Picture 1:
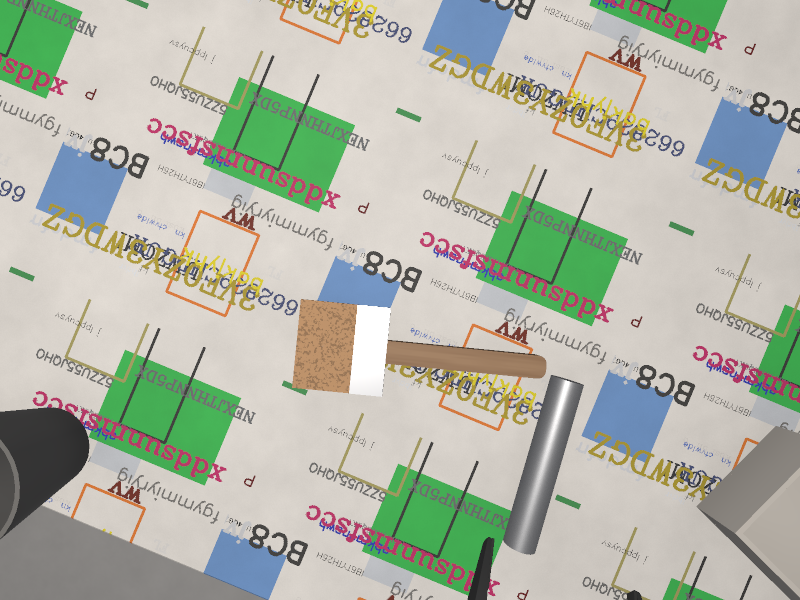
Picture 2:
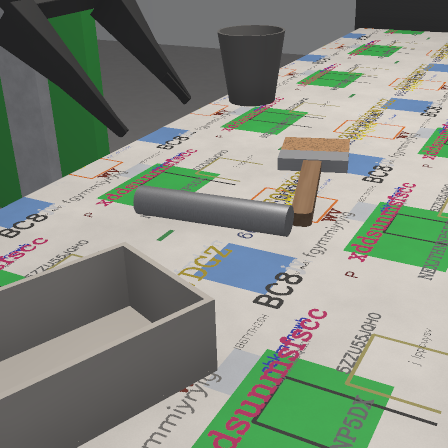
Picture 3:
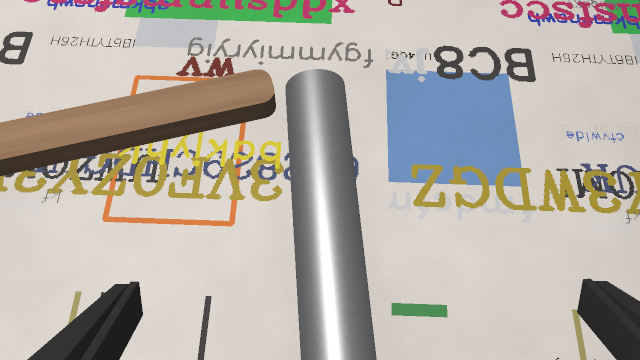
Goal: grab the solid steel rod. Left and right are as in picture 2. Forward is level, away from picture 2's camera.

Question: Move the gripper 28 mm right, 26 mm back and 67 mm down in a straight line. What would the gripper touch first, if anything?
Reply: Nothing
